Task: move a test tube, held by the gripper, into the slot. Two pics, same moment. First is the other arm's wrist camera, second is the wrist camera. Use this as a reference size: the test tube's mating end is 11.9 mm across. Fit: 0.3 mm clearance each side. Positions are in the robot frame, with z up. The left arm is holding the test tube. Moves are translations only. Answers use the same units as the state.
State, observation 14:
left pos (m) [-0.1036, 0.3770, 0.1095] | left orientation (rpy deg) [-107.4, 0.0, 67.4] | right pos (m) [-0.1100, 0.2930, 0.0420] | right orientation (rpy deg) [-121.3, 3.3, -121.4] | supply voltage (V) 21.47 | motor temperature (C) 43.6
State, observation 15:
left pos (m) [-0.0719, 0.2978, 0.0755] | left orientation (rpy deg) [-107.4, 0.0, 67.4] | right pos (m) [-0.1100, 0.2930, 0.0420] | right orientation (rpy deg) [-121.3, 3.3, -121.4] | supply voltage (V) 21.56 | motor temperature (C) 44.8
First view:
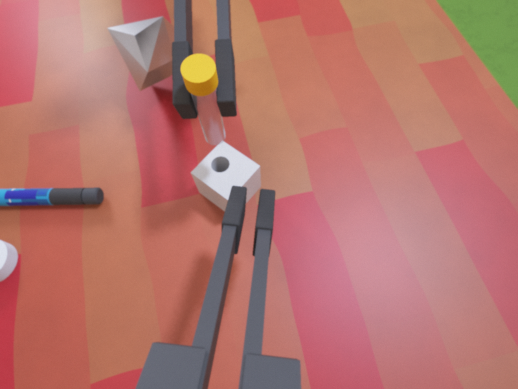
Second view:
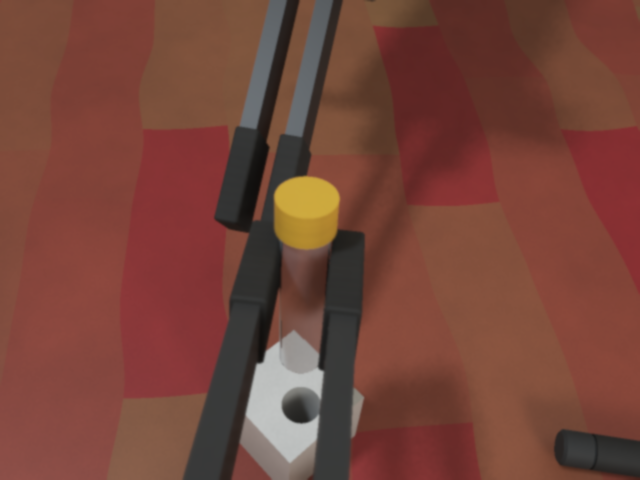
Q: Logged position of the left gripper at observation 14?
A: [-0.1036, 0.3770, 0.1095]
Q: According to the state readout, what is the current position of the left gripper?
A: [-0.0719, 0.2978, 0.0755]
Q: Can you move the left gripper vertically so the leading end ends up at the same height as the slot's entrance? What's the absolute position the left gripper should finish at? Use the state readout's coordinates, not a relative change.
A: [-0.0719, 0.2978, 0.0451]
